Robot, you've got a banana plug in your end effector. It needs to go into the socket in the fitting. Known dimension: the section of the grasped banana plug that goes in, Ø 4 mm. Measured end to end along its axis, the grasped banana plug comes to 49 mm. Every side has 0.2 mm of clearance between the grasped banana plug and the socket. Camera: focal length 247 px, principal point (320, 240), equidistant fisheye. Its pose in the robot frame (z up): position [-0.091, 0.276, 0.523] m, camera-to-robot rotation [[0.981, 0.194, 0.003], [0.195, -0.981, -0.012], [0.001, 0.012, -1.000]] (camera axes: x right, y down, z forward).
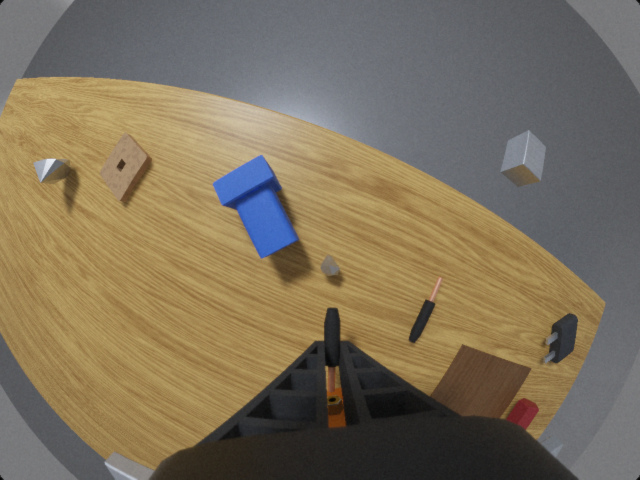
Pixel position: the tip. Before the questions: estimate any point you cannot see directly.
(331, 390)
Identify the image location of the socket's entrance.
(332, 399)
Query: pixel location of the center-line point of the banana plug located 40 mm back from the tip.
(332, 325)
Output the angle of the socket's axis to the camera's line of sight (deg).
52.3°
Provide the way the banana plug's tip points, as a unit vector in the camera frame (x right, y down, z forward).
[0.00, 1.00, 0.00]
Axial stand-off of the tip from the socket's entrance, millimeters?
7 mm
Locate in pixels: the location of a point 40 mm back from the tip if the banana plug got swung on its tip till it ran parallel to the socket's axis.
(318, 326)
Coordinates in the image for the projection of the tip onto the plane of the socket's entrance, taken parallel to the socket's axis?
(333, 400)
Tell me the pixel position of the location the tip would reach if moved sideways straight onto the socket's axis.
(330, 390)
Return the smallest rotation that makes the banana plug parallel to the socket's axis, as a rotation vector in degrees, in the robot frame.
[1, 0, 10]
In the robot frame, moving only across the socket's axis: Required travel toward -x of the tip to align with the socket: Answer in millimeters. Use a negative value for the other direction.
0
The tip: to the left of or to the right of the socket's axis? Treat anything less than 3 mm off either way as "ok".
ok
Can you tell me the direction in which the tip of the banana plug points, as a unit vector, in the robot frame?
[0.19, -0.98, 0.01]
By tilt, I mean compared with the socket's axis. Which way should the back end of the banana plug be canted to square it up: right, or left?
It should be canted left.
